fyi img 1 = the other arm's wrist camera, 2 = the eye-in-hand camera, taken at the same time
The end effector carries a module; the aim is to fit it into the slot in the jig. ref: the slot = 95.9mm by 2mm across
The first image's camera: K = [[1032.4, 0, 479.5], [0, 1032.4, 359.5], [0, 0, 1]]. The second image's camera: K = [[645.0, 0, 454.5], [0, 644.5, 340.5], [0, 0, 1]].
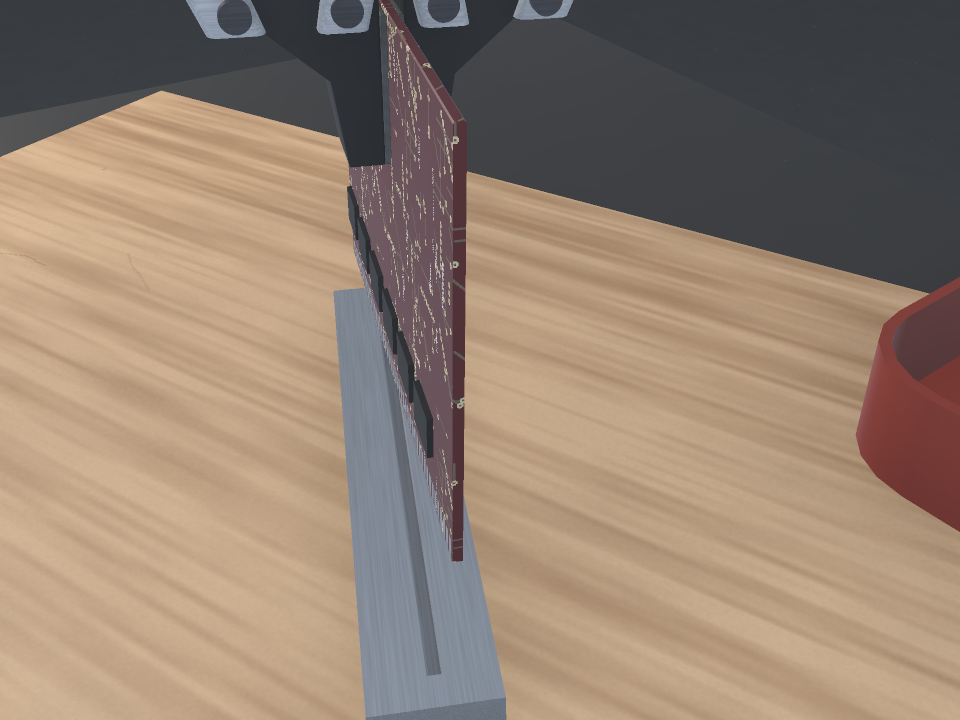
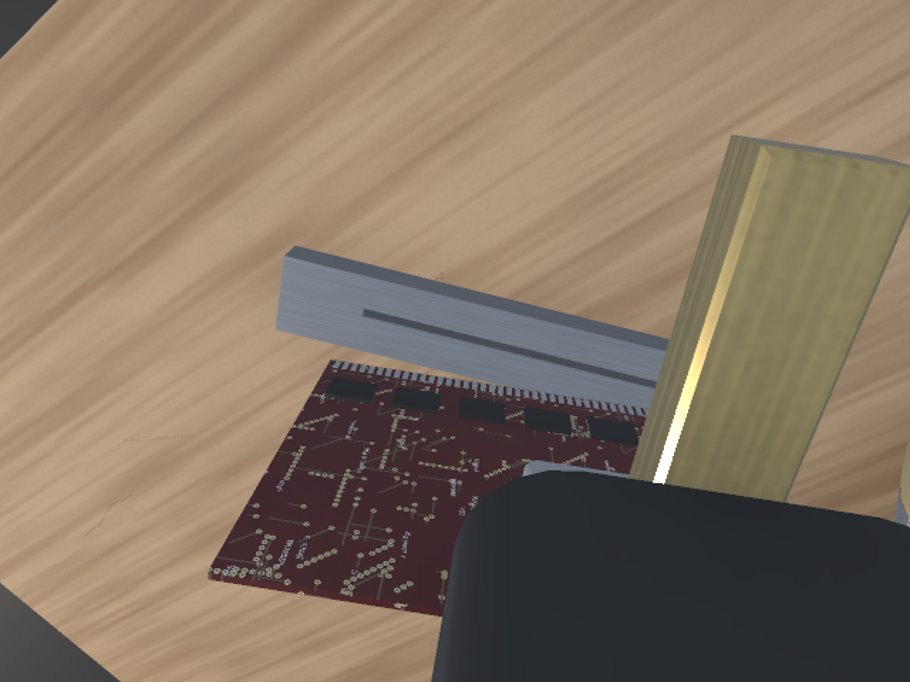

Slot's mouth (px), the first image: (405, 471)
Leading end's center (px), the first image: (397, 376)
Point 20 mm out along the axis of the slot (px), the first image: (398, 388)
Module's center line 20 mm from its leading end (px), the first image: (394, 282)
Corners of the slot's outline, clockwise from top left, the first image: (381, 340), (390, 339), (439, 661), (426, 663)
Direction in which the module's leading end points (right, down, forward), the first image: [-0.02, 0.82, 0.57]
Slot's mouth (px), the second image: (541, 357)
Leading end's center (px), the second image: (532, 393)
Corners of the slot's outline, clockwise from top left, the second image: (371, 311), (711, 395), (708, 402), (370, 318)
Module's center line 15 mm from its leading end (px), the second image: (535, 427)
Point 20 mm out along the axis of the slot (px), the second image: (544, 396)
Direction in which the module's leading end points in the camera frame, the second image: [0.07, -0.40, 0.91]
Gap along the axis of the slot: 21 mm
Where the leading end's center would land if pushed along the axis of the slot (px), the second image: (531, 354)
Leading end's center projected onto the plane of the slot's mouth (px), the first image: (404, 461)

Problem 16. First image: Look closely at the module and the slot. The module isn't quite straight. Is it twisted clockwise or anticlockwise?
anticlockwise

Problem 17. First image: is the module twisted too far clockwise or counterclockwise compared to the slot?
counterclockwise

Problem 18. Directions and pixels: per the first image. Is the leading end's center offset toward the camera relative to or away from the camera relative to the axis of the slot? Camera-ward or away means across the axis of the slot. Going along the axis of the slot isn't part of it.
Away

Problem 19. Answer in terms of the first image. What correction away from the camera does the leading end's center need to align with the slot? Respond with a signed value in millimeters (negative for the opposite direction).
-3

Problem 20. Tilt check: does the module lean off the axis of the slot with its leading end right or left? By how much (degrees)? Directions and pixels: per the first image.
2° left

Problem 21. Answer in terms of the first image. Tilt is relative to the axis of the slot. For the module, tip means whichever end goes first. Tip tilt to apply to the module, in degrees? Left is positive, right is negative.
-2°

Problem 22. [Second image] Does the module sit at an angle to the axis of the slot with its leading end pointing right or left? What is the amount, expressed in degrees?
1° left

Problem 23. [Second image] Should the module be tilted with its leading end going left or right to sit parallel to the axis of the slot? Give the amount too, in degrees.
1° right
